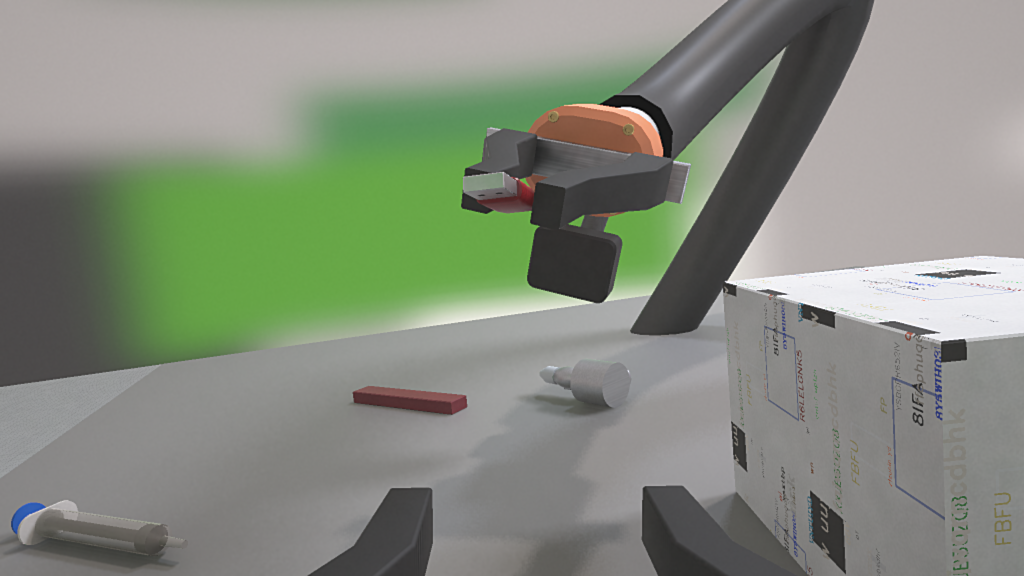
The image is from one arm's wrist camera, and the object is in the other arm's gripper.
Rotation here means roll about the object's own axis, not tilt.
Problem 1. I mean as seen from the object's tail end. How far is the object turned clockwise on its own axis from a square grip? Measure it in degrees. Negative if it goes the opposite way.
17
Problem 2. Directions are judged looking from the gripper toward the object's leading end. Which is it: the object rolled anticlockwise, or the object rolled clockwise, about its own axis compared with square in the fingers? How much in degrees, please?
17° clockwise
